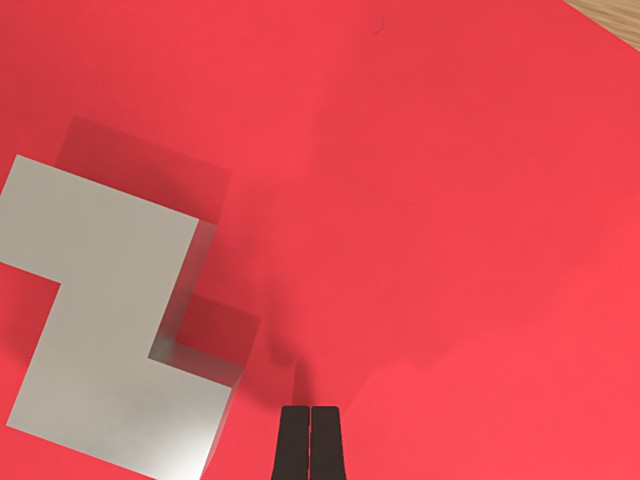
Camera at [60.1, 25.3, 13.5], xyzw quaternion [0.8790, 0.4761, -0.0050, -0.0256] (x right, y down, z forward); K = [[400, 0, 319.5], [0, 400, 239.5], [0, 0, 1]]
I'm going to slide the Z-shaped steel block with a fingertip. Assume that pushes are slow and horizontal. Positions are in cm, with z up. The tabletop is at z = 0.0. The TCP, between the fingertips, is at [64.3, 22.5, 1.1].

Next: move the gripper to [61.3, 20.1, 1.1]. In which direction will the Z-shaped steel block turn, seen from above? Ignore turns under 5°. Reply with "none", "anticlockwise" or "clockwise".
clockwise

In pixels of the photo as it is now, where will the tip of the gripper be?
[190, 388]

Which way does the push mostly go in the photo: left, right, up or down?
left
